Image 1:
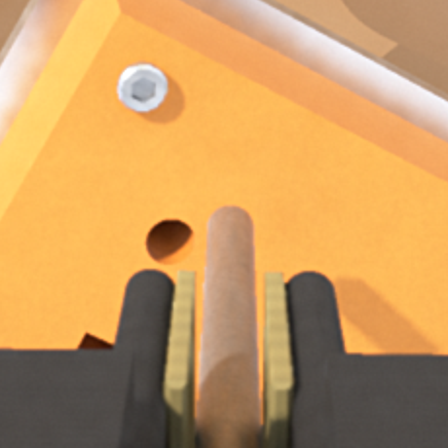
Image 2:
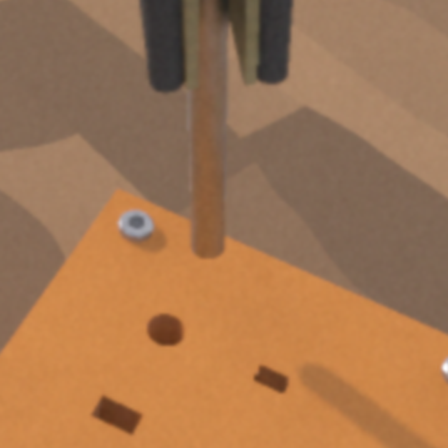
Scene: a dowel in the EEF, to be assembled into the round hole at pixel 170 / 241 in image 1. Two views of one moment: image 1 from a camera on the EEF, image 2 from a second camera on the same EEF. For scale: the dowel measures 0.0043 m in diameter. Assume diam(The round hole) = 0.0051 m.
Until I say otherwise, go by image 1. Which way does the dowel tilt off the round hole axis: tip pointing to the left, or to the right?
Right
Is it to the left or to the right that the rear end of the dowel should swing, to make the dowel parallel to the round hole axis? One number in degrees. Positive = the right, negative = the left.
+8
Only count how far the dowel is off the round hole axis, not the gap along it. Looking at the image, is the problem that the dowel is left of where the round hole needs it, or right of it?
It's right of it.
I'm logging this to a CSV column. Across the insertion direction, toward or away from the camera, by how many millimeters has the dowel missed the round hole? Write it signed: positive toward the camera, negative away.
4.4
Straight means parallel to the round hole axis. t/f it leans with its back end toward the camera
true
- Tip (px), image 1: (230, 225)
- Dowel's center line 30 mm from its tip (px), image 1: (228, 392)
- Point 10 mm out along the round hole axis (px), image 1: (182, 289)
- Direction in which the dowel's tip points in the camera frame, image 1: [0.01, -0.17, 0.98]
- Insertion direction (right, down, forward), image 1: [-0.15, -0.22, 0.96]
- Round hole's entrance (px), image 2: (166, 329)
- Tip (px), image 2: (207, 247)
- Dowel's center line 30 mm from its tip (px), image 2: (207, 61)
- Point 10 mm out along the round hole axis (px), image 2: (177, 283)
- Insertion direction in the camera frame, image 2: [-0.16, 0.68, 0.72]
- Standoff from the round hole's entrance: 9.6 mm
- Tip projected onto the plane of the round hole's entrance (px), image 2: (195, 292)
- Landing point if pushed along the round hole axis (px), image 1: (215, 185)
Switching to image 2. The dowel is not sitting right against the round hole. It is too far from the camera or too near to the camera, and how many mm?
Too far from the camera, by 7.0 mm.
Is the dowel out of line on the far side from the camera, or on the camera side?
On the far side from the camera, 7.0 mm.
